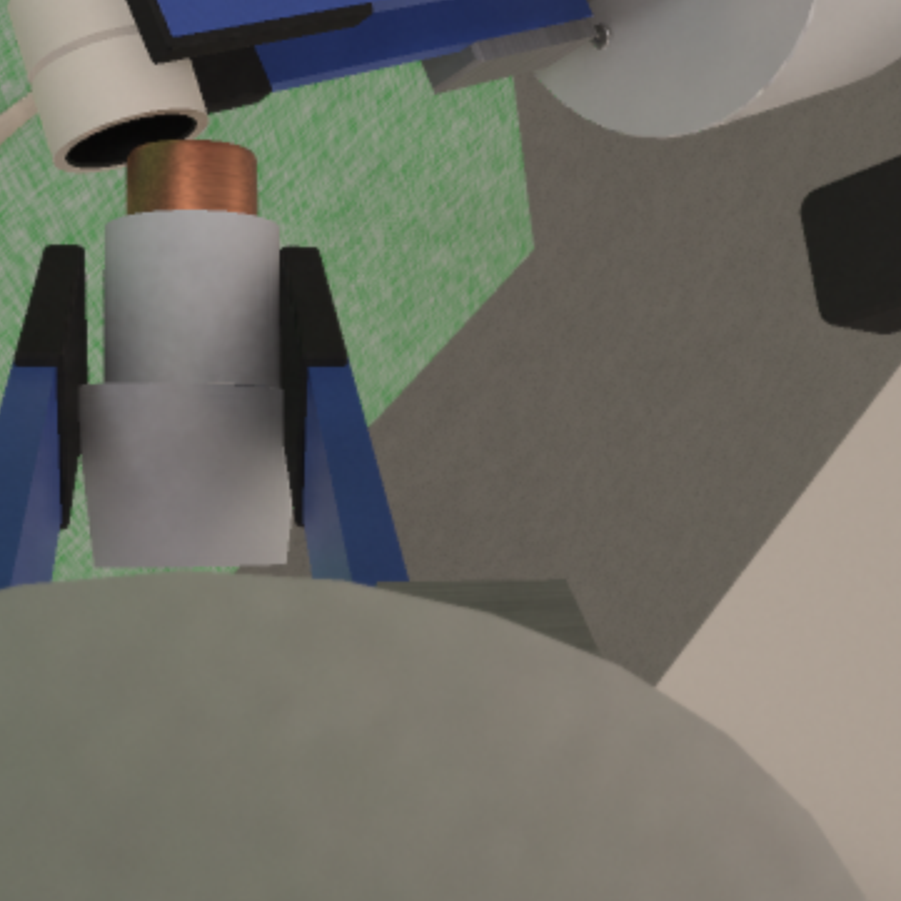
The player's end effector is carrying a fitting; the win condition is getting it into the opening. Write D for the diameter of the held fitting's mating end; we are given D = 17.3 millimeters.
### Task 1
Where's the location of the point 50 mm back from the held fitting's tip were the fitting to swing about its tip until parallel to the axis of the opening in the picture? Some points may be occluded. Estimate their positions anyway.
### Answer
(304, 517)
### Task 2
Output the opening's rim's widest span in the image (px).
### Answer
129 px
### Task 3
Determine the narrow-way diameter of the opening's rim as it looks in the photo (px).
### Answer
38 px
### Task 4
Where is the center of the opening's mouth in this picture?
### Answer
(131, 141)
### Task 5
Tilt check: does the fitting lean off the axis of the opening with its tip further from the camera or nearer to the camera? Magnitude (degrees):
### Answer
nearer, 1.1°
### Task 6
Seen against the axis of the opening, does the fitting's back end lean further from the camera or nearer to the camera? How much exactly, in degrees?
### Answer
further, 1.1°
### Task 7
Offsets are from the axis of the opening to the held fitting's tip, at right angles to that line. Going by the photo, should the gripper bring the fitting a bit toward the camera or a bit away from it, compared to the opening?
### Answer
A bit away from the camera, 7 mm.
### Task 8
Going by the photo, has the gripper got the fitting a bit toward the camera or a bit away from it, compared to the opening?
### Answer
A bit toward the camera, 7 mm.
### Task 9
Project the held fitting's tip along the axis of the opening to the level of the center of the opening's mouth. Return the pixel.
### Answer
(178, 112)
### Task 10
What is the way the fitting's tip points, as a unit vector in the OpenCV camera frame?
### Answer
[-0.01, -0.99, 0.12]
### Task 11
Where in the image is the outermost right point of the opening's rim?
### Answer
(193, 123)
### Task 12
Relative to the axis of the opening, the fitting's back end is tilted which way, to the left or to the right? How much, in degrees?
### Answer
left, 16.7°
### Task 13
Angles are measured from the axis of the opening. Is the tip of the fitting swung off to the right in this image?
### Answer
Yes.
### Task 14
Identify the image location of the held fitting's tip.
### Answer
(192, 155)
